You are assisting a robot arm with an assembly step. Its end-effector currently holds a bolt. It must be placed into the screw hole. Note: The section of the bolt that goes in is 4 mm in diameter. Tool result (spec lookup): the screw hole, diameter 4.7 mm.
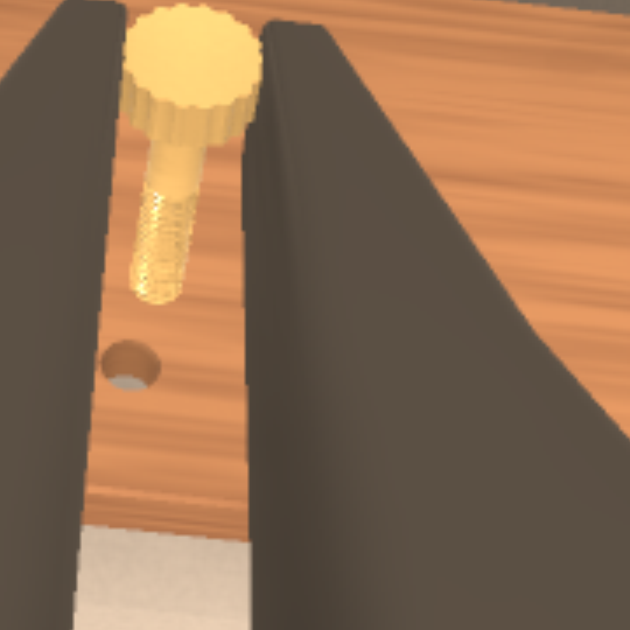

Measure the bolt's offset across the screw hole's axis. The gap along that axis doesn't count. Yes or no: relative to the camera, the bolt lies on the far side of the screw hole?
Yes
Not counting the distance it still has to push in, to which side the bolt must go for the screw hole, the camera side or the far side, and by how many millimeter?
To the camera side, 1.9 mm.
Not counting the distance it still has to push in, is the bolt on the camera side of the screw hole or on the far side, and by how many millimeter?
On the far side, 1.9 mm.
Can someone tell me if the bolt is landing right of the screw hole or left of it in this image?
It's landing right of it.
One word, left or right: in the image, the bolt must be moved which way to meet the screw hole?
left
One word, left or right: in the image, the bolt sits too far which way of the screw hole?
right
